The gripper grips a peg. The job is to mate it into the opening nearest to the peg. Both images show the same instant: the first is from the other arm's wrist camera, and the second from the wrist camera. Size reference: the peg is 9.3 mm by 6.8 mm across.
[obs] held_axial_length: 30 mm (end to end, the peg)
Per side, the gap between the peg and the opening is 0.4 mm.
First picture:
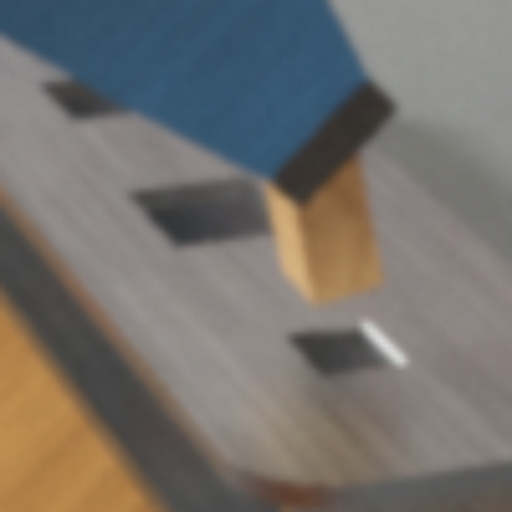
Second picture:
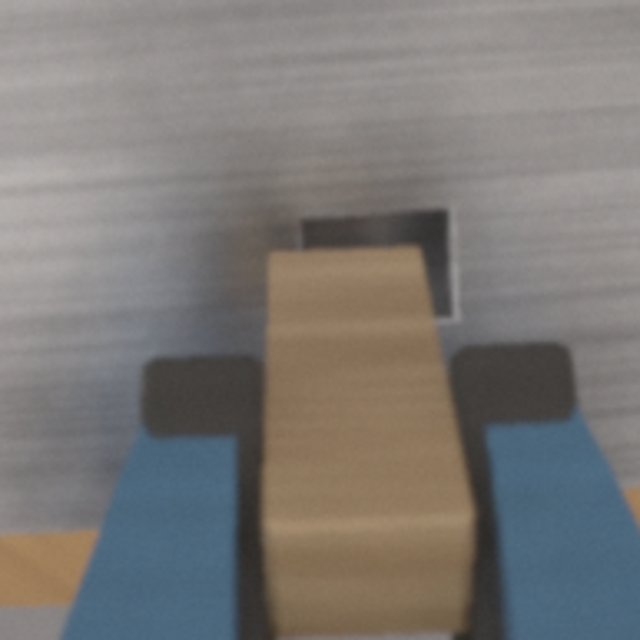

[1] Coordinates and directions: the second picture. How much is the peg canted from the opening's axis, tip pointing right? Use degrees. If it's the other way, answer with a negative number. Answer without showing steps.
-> 4

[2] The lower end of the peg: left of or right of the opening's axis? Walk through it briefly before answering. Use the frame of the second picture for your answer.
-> Tip at [345, 296], opening at [378, 270]
Gap along the axis ≈ 5.7 mm
Pushed straight in, it lands at [340, 272]
Its miss has a component of 37.9 px left
Scale that way ≈ 14.95 px/mm
Offset = 37.9 / 14.95 = 2.5 mm
=> Left

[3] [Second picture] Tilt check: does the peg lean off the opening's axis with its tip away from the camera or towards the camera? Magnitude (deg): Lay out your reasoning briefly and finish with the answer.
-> If it were straight, the peg would be seen about 17° from end-on
It's seen about 26° from end-on
Its rear end leans 26 - 17 = 9° away from the camera, so its tip points towards the camera
=> Towards, 9°
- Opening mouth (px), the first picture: [343, 349]
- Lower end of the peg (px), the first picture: [334, 281]
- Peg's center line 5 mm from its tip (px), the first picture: [324, 232]
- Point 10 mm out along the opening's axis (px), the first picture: [342, 248]
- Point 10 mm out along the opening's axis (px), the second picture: [393, 314]
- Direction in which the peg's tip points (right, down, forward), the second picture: [0.02, -0.38, 0.92]
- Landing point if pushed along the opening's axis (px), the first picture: [335, 339]
